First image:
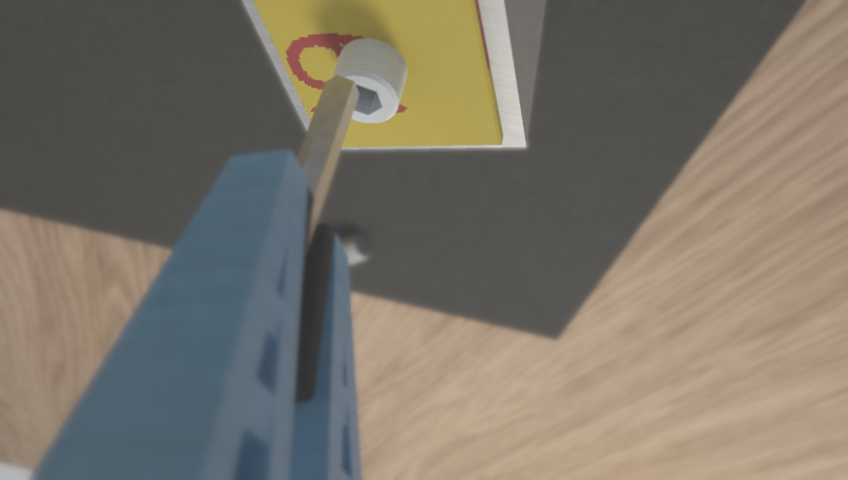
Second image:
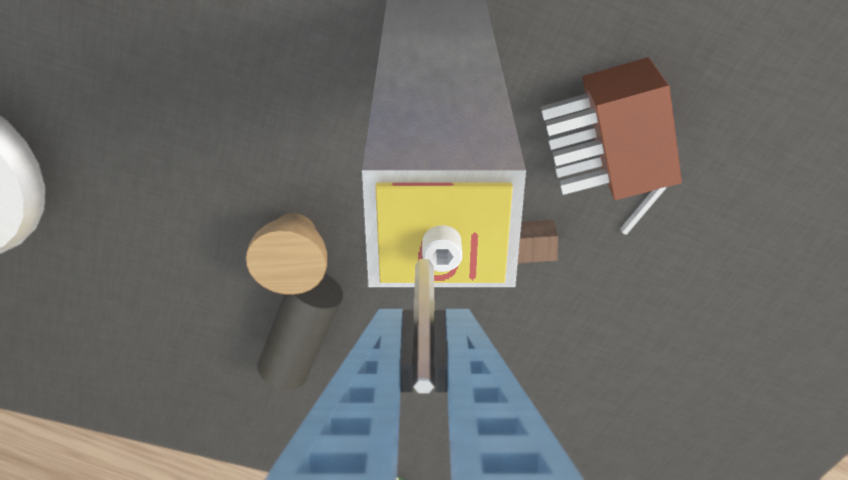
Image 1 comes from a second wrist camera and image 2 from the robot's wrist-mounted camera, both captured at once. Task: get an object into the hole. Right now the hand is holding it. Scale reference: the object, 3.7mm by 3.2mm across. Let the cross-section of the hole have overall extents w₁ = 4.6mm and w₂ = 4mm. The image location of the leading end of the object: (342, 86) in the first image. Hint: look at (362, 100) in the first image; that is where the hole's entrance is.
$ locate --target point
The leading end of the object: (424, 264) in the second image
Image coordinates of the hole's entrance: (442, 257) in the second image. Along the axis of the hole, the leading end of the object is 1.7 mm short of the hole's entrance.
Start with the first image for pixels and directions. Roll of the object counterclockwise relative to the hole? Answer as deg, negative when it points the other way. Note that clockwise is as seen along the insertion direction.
0
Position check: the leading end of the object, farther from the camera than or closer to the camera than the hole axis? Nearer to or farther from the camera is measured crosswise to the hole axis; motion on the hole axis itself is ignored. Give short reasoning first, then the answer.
The first image: tip at (342, 86), hole at (362, 100)
The second image: tip at (424, 264), hole at (442, 257)
Let g be the gap along the axis, d the offset away from the first image's camera, and s the offset to the right in the first image
s ≈ -2.4 mm
In the first image it looks -0.6 mm out along the axis: 0.73 g + 0.68 d + 0.01 s = -0.6
In the second image it looks -3.6 mm across the axis (right is positive): 0.84 d + 0.54 s = -3.6
Solving: g = 1.8 mm, d = -2.7 mm
Answer: Closer
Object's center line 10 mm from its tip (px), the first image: (317, 159)
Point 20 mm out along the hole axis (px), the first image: (313, 252)
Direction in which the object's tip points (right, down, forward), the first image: [0.18, -0.81, 0.55]
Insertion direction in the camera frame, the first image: [0.18, -0.82, 0.55]
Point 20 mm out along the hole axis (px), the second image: (444, 324)
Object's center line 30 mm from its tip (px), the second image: (423, 376)
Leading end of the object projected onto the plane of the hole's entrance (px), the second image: (424, 259)
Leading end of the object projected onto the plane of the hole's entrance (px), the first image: (346, 75)
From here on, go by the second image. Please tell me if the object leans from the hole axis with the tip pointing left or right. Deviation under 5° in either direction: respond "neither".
neither
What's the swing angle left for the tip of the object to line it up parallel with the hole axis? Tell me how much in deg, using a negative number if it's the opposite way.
0
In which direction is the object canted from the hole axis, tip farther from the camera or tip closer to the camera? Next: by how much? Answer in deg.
0°
